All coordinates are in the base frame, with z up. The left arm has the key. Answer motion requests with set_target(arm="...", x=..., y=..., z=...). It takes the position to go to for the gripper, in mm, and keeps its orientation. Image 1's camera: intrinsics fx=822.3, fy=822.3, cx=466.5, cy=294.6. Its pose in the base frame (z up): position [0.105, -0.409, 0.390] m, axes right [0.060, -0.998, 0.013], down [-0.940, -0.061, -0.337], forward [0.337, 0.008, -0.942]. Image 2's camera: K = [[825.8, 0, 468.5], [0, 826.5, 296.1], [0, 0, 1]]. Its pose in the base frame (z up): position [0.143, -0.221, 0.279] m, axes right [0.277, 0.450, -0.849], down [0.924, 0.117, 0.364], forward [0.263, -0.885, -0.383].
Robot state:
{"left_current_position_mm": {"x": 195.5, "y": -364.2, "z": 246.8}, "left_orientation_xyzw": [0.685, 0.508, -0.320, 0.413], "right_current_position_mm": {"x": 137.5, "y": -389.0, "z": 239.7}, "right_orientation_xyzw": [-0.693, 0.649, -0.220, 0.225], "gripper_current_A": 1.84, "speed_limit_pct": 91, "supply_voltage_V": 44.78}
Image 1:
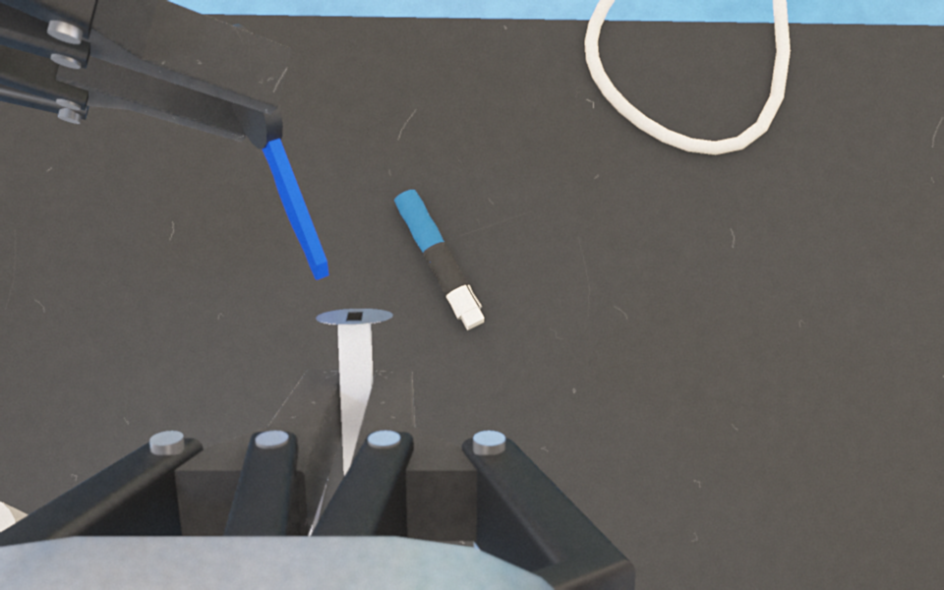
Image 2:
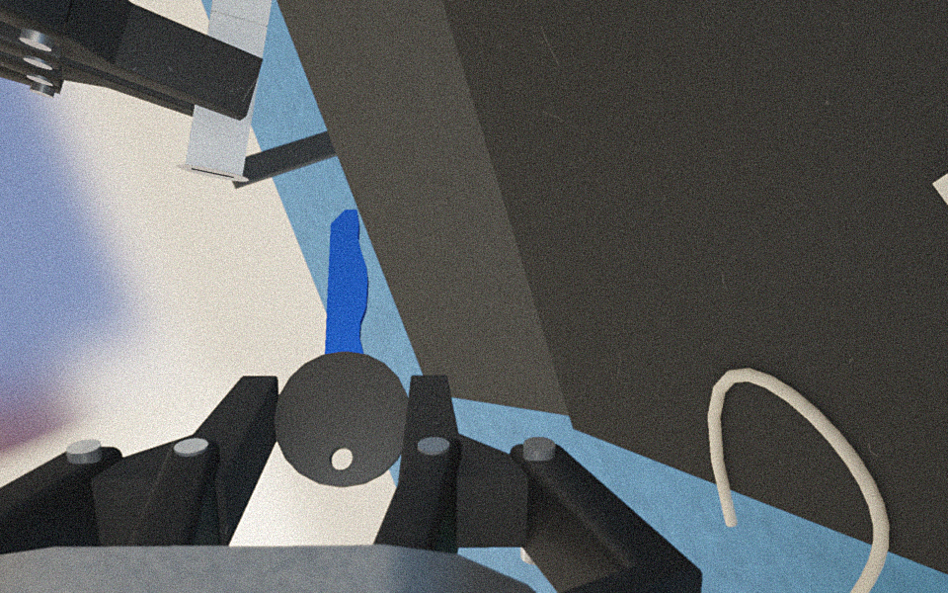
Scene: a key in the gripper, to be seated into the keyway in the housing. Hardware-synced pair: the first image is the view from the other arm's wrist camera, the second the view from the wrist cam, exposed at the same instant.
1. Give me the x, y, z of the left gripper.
{"x": 195.5, "y": -364.2, "z": 246.8}
